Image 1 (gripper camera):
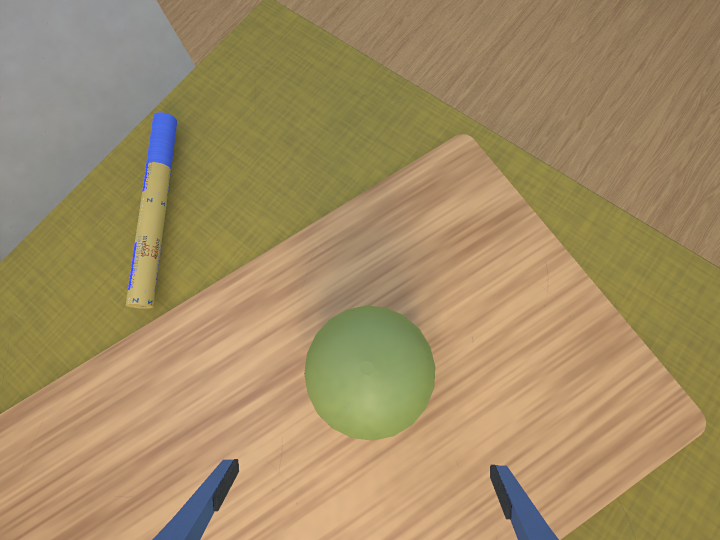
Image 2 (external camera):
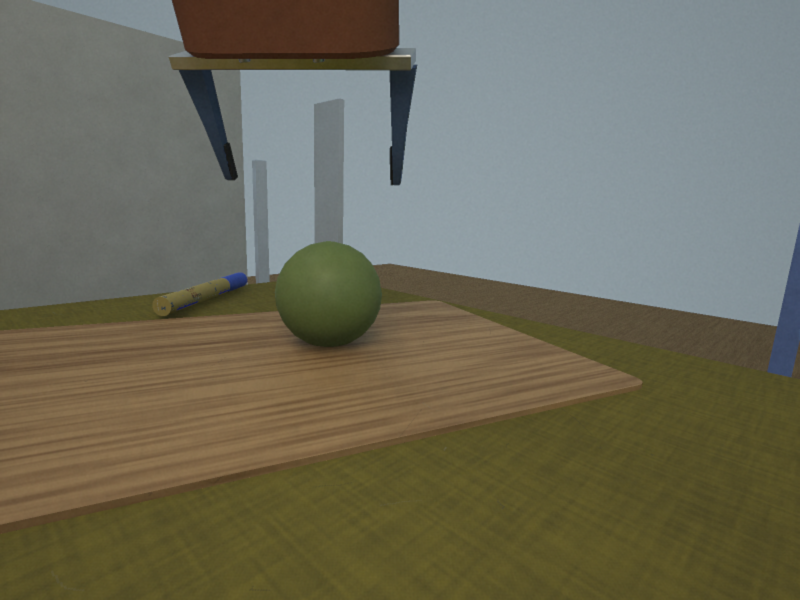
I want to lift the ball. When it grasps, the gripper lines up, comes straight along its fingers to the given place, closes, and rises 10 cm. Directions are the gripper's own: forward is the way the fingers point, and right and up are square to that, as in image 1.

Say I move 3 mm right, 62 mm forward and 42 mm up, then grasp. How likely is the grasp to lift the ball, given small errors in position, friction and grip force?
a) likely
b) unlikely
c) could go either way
b

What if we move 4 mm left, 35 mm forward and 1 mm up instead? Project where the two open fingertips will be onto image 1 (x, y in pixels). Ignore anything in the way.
(257, 412) and (460, 415)

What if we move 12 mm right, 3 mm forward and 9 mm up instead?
(273, 438) and (525, 443)

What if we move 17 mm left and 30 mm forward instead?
(223, 420) and (430, 423)

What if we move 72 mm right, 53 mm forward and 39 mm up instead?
(427, 318) and (627, 318)

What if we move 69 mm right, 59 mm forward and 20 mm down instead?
(417, 430) and (601, 433)

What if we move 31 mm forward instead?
(263, 420) and (471, 423)
